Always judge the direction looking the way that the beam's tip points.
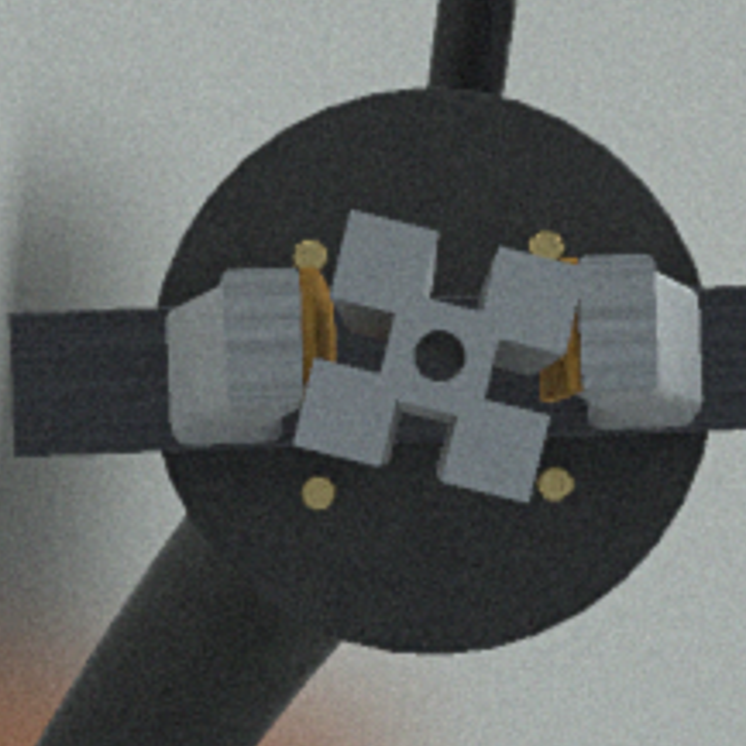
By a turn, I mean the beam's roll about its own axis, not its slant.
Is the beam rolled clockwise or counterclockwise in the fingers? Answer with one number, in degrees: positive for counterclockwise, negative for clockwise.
16
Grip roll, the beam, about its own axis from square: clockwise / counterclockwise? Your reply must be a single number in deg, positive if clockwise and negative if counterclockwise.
-16
